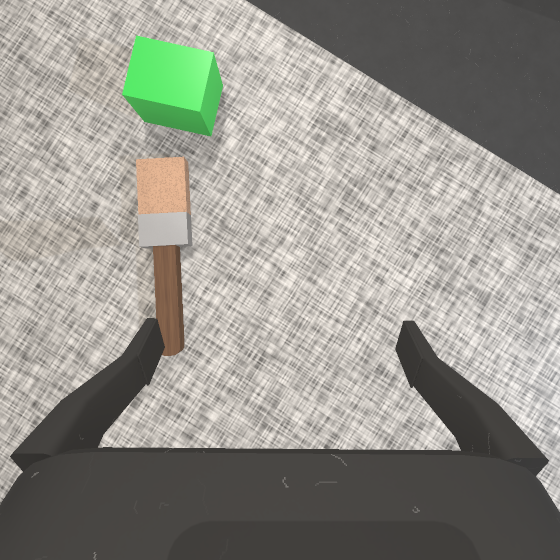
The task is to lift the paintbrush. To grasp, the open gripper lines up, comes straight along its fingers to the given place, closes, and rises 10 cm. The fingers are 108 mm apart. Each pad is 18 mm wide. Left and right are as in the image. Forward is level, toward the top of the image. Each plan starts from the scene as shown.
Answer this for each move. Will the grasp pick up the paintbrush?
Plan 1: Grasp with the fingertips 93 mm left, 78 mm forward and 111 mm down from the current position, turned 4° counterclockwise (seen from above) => Yes.
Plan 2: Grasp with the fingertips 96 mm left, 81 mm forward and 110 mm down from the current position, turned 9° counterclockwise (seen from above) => Yes.
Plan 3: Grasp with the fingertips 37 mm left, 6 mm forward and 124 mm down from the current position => No.
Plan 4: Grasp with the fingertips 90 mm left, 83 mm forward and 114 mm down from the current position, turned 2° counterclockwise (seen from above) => Yes.
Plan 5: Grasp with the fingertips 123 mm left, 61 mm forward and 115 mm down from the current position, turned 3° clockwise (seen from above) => Yes.
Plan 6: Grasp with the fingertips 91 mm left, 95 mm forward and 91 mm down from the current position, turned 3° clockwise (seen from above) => No.
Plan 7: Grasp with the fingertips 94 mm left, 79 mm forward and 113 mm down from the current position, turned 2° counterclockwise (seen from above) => Yes.
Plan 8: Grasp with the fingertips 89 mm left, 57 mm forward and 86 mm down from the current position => No.
